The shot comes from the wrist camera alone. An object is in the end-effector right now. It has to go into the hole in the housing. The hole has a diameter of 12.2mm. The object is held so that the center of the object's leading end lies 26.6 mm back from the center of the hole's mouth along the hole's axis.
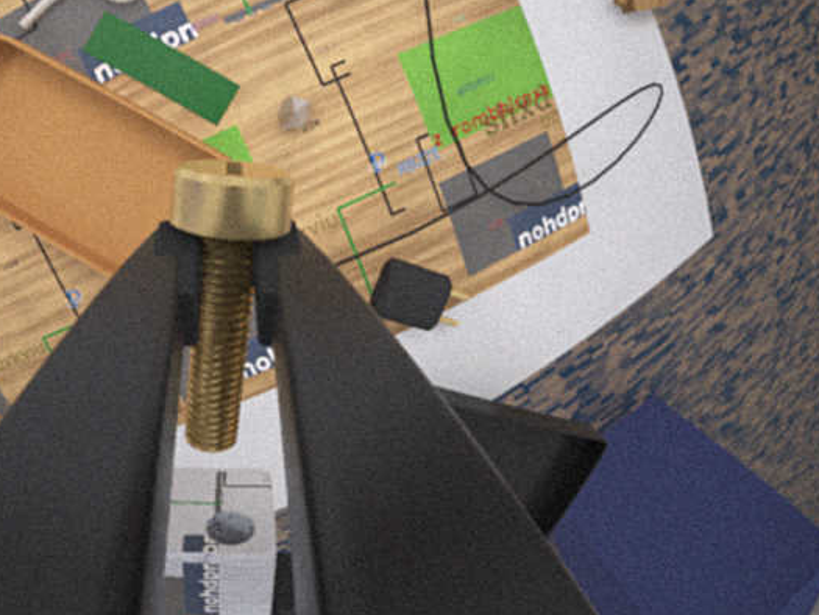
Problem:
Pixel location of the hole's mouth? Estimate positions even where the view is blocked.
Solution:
(230, 527)

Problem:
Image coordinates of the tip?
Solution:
(210, 438)

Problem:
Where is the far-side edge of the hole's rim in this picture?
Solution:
(230, 511)

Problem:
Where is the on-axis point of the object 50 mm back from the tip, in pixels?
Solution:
(230, 220)

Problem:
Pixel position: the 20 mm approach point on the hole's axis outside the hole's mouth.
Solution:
(231, 467)

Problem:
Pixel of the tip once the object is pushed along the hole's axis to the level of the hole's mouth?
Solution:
(212, 520)

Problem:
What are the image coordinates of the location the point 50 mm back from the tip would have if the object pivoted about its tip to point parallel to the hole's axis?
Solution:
(207, 219)

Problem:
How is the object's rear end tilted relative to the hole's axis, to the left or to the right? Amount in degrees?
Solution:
right, 5°

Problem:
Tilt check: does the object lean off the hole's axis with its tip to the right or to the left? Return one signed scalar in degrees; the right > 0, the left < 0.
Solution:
-5

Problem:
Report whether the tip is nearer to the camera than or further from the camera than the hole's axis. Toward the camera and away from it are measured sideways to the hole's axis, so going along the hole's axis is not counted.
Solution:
further

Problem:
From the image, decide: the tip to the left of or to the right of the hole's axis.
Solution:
left

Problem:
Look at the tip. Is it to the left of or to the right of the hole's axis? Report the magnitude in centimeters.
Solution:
left, 0.5 cm
